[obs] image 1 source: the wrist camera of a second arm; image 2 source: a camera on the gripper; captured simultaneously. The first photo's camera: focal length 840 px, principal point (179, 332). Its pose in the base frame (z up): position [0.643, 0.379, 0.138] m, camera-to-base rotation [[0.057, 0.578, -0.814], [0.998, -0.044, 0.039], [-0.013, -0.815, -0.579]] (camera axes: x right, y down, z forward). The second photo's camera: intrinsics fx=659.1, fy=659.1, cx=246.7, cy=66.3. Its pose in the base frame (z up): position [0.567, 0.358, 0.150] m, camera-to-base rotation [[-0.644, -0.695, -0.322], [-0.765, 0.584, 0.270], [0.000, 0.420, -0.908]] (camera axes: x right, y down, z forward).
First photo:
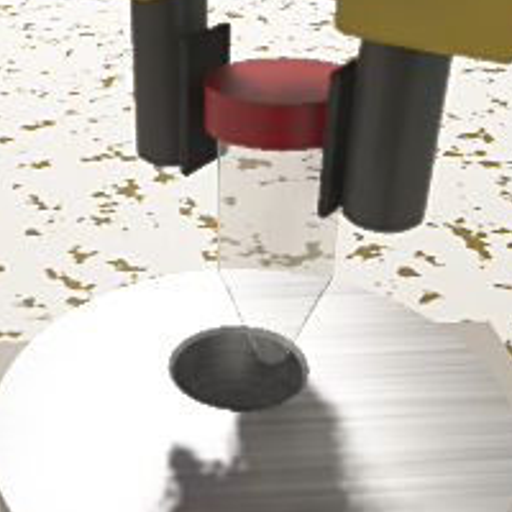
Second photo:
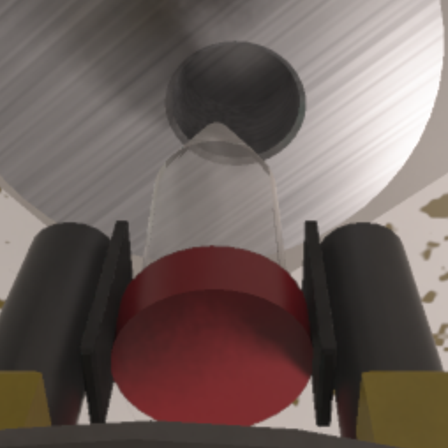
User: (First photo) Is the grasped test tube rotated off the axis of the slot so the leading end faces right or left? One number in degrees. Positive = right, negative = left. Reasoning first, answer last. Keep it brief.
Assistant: Leading end at (271, 355)
30 mm back along its center line: (278, 200)
If it were straight, that would be at (281, 203)
The difference has a component of 3.2 px left
At about 6.35 px/mm, that's 3.2 / 6.35 = 0.5 mm
Its tail end leans asin(0.5 / 30) = 1° that way, so its leading end points right
Answer: 1
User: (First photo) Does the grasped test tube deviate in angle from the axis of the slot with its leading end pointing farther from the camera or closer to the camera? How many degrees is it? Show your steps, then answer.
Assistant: Leading end at (271, 355)
30 mm back along its center line: (278, 200)
If it were straight, that would be at (281, 203)
The difference has a component of 3.2 px farther from the camera
At about 2.85 px/mm, that's 3.2 / 2.85 = 1.1 mm
Its tail end leans asin(1.1 / 30) = 2° that way, so its leading end points closer to the camera
Answer: Closer, 2°
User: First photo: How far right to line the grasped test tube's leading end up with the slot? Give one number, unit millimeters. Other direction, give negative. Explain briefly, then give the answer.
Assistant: Leading end at (271, 355), slot at (237, 365)
Gap along the axis ≈ 0.2 mm
Pushed straight in, it lands at (271, 356)
Its miss has a component of 33.4 px right
Scale that way ≈ 5.65 px/mm
Offset = 33.4 / 5.65 = 5.9 mm
Answer: -5.9
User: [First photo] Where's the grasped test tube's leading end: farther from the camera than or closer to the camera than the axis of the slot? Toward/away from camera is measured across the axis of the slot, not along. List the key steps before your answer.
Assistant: The first photo: leading end at (271, 355), slot at (237, 365)
The second photo: leading end at (216, 134), slot at (235, 106)
Let g be the gap along the axis, d the offset away from the first photo's camera, and s the offset to the right in the first photo
s ≈ 5.9 mm
In the first photo it looks 1.9 mm out along the axis: 0.79 g + 0.61 d - 0.02 s = 1.9
In the second photo it looks -3.3 mm across the axis (right is positive): 0.54 d - 0.84 s = -3.3
Solving: g = 0.2 mm, d = 3.1 mm
Answer: Farther
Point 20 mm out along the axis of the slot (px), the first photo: (241, 267)
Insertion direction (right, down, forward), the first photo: [0.01, 0.81, 0.58]
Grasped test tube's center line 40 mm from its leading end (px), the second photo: (213, 302)
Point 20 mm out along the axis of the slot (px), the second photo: (233, 169)
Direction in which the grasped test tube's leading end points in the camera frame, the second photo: [-0.03, -0.44, 0.90]
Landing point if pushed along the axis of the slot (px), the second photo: (216, 133)
